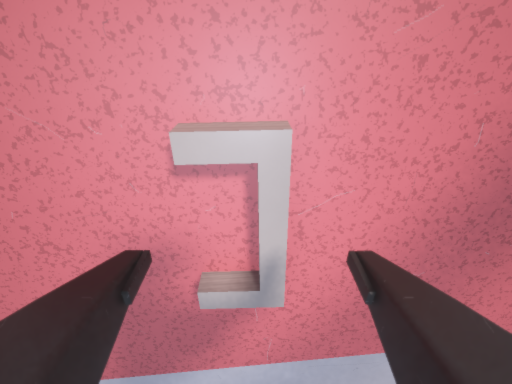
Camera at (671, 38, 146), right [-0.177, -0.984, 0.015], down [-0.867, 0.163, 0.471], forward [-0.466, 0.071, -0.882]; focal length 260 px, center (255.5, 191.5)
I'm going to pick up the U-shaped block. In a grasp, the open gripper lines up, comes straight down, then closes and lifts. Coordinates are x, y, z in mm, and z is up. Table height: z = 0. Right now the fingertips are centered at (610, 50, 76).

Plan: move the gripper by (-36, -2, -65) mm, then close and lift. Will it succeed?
Yes.

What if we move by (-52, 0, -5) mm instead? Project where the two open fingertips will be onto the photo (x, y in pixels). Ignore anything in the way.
(196, 333) and (344, 332)

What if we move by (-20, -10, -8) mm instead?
(199, 274) and (365, 274)

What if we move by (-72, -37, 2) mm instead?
(284, 365) and (430, 364)

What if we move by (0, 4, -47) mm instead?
(175, 192) and (309, 193)

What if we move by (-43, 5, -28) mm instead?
(190, 281) and (320, 281)

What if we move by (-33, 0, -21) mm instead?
(191, 276) and (333, 277)

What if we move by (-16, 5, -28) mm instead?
(173, 241) and (317, 241)
